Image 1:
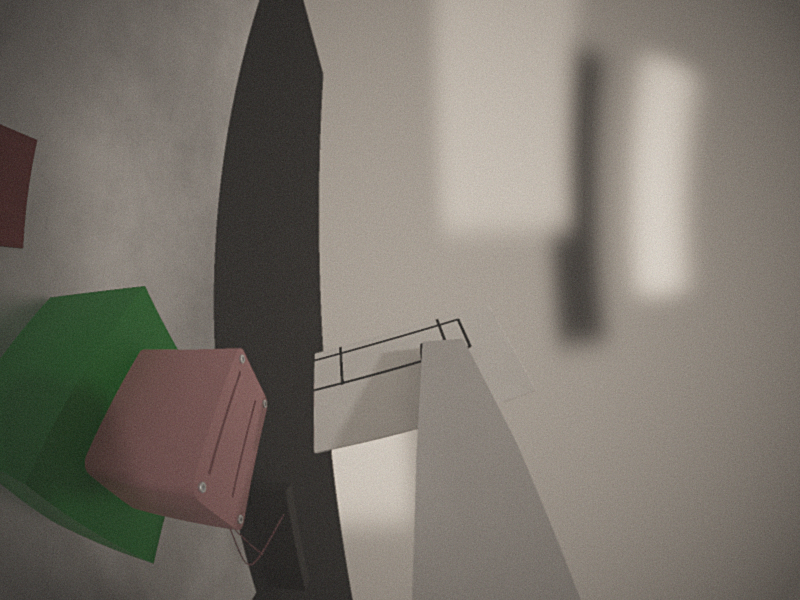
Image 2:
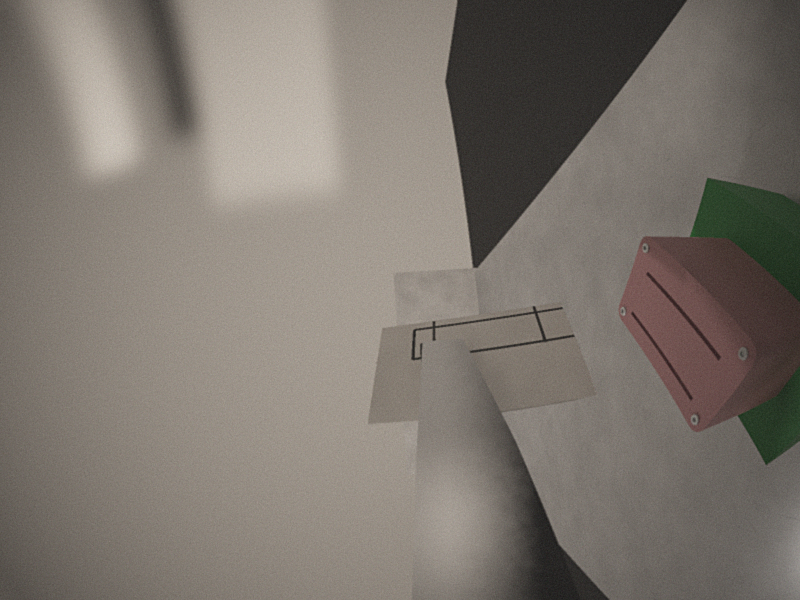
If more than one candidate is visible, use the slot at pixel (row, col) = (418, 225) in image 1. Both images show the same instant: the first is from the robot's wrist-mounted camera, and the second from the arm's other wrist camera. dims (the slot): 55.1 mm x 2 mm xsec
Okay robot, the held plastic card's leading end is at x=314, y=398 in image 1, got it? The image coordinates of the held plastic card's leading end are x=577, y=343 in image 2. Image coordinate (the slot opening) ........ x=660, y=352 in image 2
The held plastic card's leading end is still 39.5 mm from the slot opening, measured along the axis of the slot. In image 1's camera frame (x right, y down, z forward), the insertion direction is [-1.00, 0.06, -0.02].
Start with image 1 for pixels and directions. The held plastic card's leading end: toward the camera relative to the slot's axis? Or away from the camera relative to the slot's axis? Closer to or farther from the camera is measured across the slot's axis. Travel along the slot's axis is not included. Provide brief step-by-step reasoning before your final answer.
Image 1: leading end at x=314, y=398, slot at x=225, y=418
Image 2: leading end at x=577, y=343, slot at x=660, y=352
Let g be the gap along the axis, d the offset away from image 1's camera, and s the offset downward in image 1
s ≈ -9.3 mm
In image 1 it looks 38.1 mm out along the axis: 0.88 g + 0.48 d + 0.02 s = 38.1
In image 2 it looks -9.5 mm across the axis (down is positive): -0.96 d + 0.27 s = -9.5
Solving: g = 39.5 mm, d = 7.3 mm
Answer: Away
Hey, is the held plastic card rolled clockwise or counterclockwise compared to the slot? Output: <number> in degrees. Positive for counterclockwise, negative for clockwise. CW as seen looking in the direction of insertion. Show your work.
Across its leading end, its midline runs from x=314, y=449 to x=315, y=356
Matched to the slot, that would run from x=314, y=449 to x=315, y=356
So it's rolled about 0°
Answer: 0
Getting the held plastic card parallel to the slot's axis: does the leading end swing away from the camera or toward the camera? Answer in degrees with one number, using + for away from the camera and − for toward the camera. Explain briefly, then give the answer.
If it were straight, the held plastic card would be seen about 76° from end-on
It's seen about 71° from end-on
Its back end leans 76 - 71 = 5° toward the camera, so its leading end points away from the camera
Answer: -5
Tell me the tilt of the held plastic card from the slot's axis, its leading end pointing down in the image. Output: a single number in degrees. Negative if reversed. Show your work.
Leading end at x=314, y=398
50 mm back along its center line: x=427, y=367
If it were straight, that would be at x=431, y=392
The difference has a component of 24.1 px up in the image
At about 2.38 px/mm, that's 24.1 / 2.38 = 10.1 mm
Its back end leans asin(10.1 / 50) = 12° that way, so its leading end points down in the image
Answer: 12
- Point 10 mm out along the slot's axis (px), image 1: x=245, y=419
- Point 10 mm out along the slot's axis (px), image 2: x=644, y=355
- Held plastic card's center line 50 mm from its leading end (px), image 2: x=459, y=361
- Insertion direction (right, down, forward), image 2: [1.00, -0.06, 0.02]
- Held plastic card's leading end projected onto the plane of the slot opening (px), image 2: x=648, y=333
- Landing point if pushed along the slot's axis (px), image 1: x=232, y=398
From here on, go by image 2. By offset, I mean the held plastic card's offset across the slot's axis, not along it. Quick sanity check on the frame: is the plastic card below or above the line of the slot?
Above
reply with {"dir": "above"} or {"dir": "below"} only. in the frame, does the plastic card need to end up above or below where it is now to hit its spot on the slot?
{"dir": "below"}
